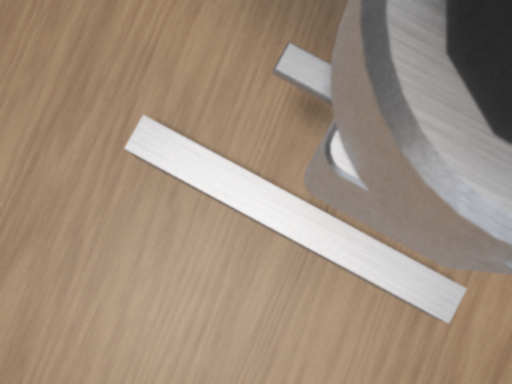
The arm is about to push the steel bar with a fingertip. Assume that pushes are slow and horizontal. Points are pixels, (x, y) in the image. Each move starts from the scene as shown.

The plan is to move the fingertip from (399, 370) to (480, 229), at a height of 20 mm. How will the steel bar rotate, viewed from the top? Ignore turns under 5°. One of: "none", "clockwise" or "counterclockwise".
counterclockwise

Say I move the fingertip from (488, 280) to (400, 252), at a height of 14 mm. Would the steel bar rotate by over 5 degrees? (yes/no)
no

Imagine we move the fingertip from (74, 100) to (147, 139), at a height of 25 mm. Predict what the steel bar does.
It slides along with almost no turn.
